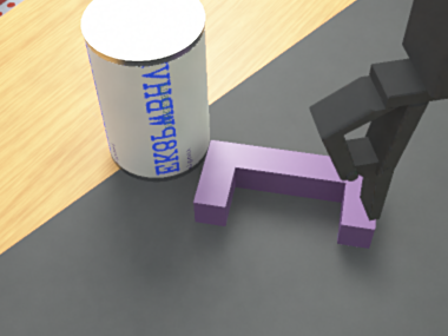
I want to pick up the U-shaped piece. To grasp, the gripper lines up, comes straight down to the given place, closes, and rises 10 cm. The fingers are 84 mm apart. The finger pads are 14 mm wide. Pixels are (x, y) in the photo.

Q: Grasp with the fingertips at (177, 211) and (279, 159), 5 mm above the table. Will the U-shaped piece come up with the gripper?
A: No.
